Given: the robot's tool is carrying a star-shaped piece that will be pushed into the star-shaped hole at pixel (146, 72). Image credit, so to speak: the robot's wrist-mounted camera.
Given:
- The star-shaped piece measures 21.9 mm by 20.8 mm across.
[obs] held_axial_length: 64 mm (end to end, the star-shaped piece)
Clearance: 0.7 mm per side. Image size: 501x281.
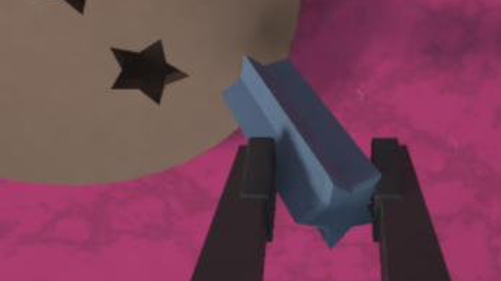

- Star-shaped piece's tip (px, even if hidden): (257, 83)
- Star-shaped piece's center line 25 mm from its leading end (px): (286, 125)
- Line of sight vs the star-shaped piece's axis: 32.6 deg
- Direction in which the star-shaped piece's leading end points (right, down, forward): [-0.40, -0.50, 0.77]
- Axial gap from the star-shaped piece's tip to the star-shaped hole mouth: 9.2 mm
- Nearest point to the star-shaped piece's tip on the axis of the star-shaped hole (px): (142, 90)
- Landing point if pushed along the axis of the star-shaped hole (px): (258, 65)

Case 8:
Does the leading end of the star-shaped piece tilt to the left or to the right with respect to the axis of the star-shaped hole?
Left

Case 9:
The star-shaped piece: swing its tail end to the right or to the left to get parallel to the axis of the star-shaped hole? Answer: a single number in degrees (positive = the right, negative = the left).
-16.5

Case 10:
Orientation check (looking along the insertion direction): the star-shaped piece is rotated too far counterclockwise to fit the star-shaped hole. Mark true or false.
False

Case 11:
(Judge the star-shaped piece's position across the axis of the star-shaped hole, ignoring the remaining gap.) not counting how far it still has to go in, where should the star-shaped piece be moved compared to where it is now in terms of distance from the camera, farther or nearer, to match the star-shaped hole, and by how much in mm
farther, 7.3 mm

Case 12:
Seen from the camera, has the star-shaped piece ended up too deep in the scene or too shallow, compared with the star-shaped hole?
Too shallow

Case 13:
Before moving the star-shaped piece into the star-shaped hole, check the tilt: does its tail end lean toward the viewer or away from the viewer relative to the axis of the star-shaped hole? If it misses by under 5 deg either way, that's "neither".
Toward

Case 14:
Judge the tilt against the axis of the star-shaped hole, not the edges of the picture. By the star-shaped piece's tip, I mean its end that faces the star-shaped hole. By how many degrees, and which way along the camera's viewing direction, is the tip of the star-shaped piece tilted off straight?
9.9° away from the camera
